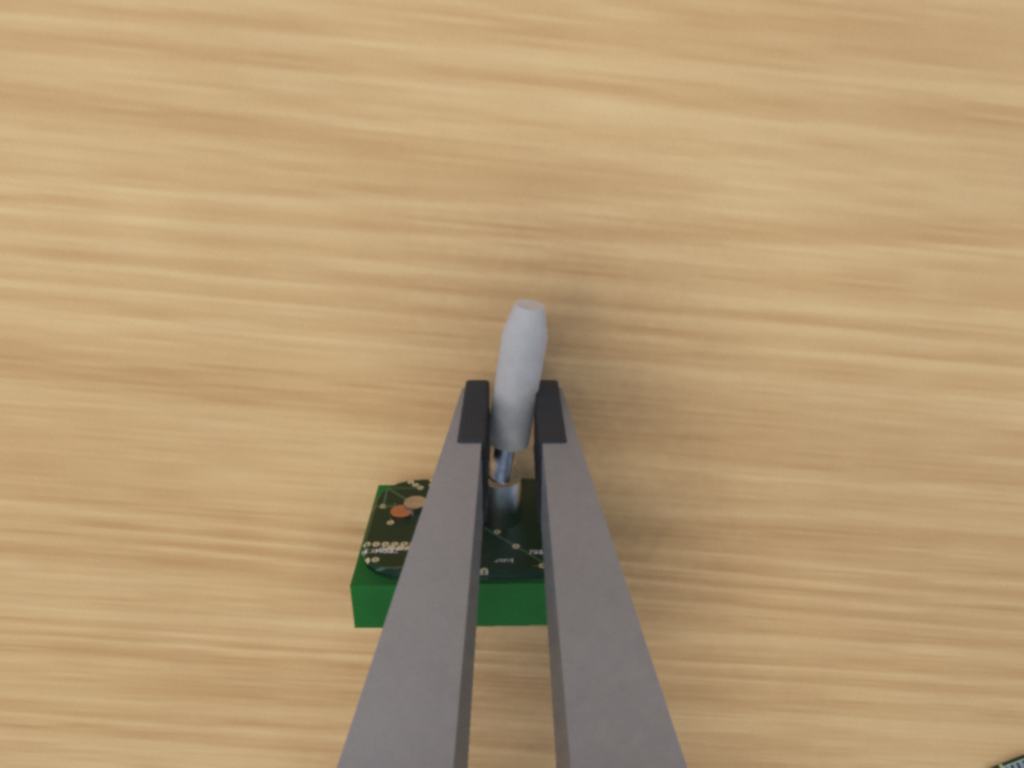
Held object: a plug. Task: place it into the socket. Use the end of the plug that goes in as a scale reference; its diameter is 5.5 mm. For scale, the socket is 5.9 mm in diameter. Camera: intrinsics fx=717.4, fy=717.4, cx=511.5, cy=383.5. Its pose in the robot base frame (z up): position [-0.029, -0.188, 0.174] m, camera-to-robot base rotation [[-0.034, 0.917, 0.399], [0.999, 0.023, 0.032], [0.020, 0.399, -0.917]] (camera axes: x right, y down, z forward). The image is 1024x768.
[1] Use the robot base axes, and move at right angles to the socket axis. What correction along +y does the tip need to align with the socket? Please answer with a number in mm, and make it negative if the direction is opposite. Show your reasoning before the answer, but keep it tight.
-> Move right ≈ -0.1 mm, along [-0.03, 1.00, 0.00]
Move to the far side ≈ 5.6 mm, along [0.00, 0.00, -1.00]
y: -0.1 × 1.0 + 5.6 × 0.0 = -0.1 mm
Answer: -0.1
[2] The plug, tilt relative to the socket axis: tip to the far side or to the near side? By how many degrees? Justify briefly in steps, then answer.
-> If it were straight, the plug would be seen about 59° from end-on
It's seen about 55° from end-on
Its rear end leans 59 - 55 = 4° to the near side, so its tip points to the far side
Answer: Far side, 4°
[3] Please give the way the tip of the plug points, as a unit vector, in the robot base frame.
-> [0.99, -0.11, -0.07]
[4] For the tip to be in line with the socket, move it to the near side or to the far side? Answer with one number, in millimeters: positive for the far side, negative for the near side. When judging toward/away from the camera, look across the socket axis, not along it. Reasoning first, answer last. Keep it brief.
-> Tip at (501, 479), socket at (500, 476)
Gap along the axis ≈ 2.8 mm
Pushed straight in, it lands at (501, 489)
Its miss has a component of 12.0 px to the near side
Scale that way ≈ 2.16 px/mm
Offset = 12.0 / 2.16 = 5.6 mm
Answer: 5.6
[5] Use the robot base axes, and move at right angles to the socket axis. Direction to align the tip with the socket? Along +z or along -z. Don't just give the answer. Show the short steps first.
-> Move right ≈ -0.1 mm, along [-0.03, 1.00, 0.00]
Move to the far side ≈ 5.6 mm, along [0.00, 0.00, -1.00]
z: -0.1 × 0.0 + 5.6 × -1.0 = -5.6 mm
Answer: -z
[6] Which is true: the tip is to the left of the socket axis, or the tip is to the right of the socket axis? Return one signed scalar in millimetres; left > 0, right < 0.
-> -0.1
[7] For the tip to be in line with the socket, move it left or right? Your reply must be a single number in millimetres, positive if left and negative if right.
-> 0.1
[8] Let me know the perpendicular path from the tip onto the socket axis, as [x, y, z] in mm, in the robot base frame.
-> [0.0, -0.1, -5.6]
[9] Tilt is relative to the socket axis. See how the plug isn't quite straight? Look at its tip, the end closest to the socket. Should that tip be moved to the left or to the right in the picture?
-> Right
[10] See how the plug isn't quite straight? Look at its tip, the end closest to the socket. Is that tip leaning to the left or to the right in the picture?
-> Left
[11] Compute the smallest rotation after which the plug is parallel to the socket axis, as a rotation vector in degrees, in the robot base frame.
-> [0, -4, 8]
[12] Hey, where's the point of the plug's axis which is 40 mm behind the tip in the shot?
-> (526, 325)
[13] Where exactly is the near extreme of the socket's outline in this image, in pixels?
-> (501, 483)
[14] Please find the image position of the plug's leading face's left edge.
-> (493, 478)
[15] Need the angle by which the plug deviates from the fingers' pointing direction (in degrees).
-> 86°
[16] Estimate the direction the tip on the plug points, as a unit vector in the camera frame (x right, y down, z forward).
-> [-0.14, 0.88, 0.46]
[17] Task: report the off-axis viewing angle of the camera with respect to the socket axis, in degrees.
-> 59°
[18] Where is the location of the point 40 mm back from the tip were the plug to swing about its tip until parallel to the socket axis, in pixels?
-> (500, 319)
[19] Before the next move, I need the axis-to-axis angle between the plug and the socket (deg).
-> 9°
